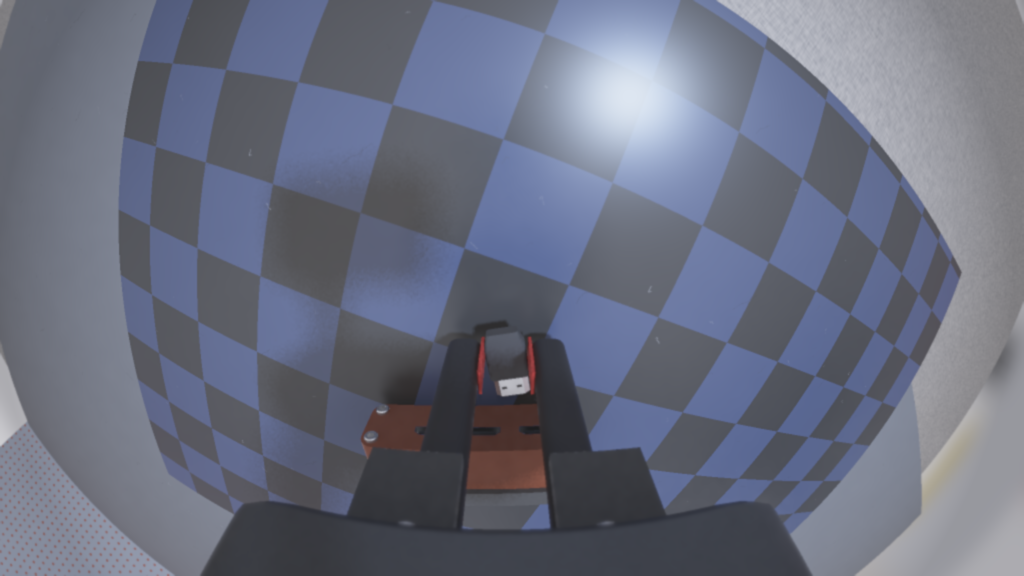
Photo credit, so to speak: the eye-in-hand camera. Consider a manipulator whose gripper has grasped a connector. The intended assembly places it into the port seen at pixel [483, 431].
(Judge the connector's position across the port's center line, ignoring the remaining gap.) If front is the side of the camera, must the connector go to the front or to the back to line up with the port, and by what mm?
To the front, 6.3 mm.
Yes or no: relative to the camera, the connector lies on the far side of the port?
Yes
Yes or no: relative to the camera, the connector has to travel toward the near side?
Yes
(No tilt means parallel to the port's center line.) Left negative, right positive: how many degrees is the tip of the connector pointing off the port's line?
7°
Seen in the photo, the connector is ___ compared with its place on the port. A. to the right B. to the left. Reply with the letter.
A
